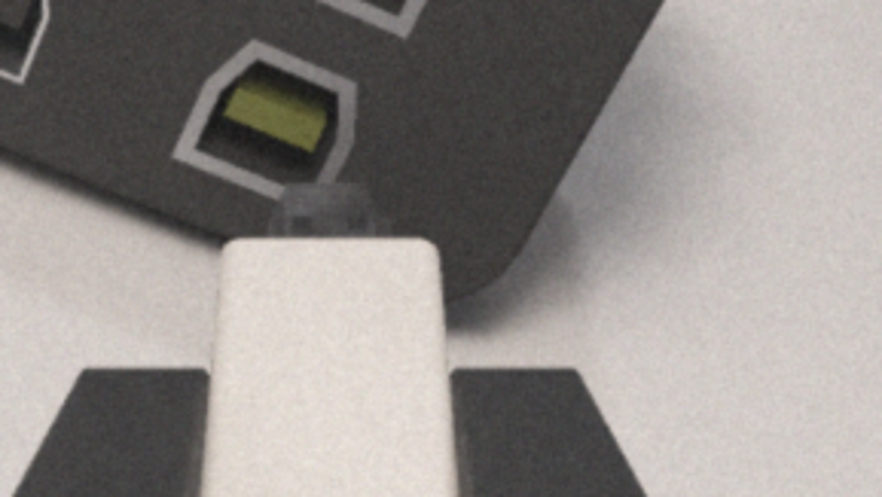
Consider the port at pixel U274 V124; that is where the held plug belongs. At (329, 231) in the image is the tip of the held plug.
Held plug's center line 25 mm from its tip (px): (329, 444)
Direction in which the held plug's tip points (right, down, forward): [0.00, -0.57, 0.82]
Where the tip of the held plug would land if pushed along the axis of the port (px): (330, 181)
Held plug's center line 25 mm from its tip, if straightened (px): (326, 443)
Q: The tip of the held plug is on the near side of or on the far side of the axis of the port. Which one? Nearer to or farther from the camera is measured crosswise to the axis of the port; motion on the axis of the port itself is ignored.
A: Far side
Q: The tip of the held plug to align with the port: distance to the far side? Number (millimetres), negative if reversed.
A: -4
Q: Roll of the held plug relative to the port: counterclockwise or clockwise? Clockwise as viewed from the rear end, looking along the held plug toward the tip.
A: Counterclockwise
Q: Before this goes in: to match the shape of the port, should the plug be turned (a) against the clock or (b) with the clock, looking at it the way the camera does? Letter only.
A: b
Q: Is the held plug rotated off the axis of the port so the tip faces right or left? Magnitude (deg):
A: 0°
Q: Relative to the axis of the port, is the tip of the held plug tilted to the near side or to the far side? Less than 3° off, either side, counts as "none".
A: none
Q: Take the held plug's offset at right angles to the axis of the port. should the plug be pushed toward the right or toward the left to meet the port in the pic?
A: toward the left
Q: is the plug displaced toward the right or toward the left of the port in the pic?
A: toward the right
